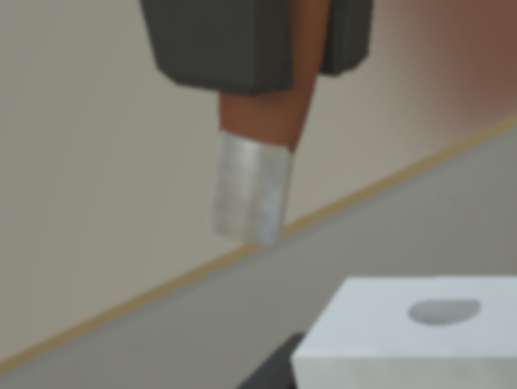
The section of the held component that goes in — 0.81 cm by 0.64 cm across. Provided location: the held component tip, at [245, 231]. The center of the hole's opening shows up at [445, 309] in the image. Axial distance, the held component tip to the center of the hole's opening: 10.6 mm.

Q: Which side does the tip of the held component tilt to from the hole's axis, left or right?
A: left

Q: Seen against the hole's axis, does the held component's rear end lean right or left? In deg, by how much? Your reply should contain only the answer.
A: right, 19 deg

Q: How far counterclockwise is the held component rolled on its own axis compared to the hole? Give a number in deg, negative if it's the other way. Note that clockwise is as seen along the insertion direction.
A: +5
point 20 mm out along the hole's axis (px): [423, 152]
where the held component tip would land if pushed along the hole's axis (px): [263, 311]
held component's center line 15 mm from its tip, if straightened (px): [216, 105]
